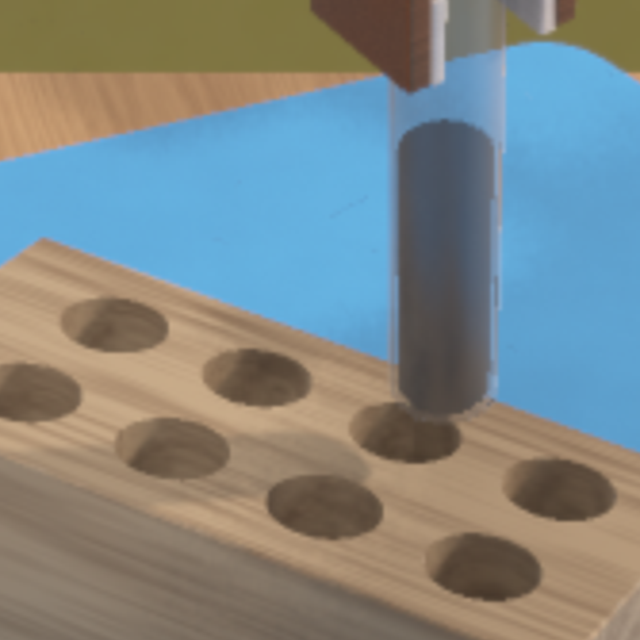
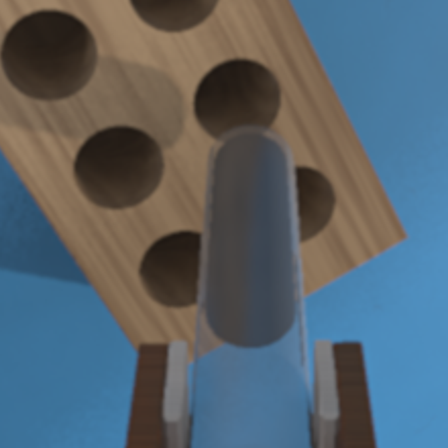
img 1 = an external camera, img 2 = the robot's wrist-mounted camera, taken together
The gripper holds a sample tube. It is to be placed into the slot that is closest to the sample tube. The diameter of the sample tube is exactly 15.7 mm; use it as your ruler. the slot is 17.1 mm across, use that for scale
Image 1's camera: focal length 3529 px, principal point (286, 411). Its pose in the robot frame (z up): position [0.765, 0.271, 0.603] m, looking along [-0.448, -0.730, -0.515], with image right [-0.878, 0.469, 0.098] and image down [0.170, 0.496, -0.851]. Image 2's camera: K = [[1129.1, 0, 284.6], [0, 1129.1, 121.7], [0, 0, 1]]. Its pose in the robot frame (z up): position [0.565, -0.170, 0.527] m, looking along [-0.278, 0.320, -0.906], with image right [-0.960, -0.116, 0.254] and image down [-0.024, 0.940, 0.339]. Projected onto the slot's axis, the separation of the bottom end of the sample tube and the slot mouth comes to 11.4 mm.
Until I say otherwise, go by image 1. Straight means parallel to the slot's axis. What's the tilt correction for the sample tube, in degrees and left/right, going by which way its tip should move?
5° left

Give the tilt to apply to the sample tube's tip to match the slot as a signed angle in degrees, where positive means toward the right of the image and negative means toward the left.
-5°

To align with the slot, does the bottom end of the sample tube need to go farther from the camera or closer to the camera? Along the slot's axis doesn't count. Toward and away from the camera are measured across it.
farther

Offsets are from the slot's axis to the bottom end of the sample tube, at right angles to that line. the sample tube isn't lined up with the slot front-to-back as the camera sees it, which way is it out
forward, toward the camera

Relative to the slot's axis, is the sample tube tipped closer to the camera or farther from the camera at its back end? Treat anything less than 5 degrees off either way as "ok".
closer

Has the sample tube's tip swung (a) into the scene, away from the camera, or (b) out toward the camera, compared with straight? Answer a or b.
a

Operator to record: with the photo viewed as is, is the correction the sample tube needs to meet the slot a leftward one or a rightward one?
Leftward

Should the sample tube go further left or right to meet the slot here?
left
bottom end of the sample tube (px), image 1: (443, 391)
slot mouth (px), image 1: (405, 432)
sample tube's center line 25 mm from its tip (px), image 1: (444, 262)
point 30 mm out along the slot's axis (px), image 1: (429, 256)
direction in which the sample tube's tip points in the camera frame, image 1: [0.02, 0.72, 0.69]
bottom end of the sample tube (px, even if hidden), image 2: (250, 160)
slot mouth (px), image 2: (237, 101)
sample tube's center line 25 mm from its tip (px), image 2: (250, 235)
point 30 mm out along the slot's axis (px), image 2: (276, 160)
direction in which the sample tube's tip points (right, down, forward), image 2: [-0.03, -0.45, 0.89]
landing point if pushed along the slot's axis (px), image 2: (237, 138)
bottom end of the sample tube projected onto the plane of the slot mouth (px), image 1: (434, 457)
